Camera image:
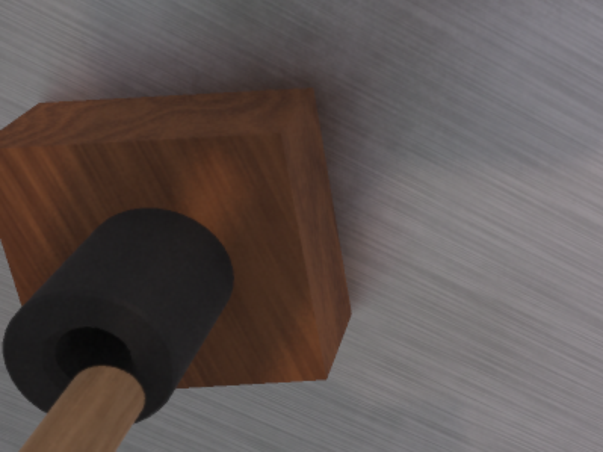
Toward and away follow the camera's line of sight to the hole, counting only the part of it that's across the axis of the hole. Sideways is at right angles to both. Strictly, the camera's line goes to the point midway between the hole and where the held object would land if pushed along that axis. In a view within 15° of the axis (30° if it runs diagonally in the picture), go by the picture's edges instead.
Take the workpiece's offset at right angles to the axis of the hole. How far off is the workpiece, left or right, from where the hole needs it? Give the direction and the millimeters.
3.6 mm right
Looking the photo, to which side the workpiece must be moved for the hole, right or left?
Left
